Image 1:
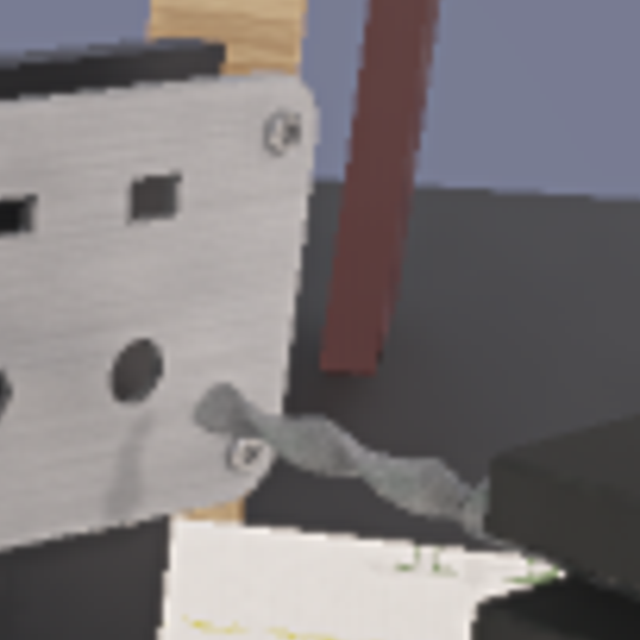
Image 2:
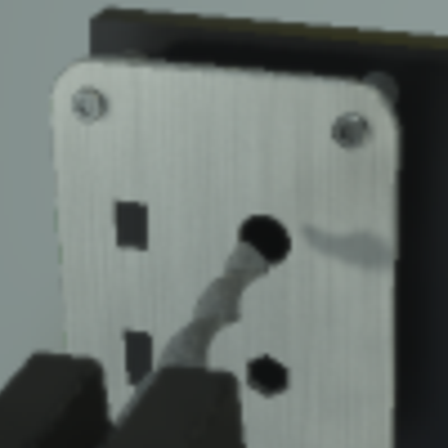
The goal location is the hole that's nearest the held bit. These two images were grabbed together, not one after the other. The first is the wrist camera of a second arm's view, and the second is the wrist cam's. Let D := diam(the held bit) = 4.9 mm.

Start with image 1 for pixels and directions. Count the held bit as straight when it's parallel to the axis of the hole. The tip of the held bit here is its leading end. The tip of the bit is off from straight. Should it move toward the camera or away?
away

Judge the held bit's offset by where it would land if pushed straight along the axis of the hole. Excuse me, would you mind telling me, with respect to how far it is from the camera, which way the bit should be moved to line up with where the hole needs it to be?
Nearer the camera

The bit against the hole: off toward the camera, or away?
away

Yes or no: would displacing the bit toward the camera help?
Yes
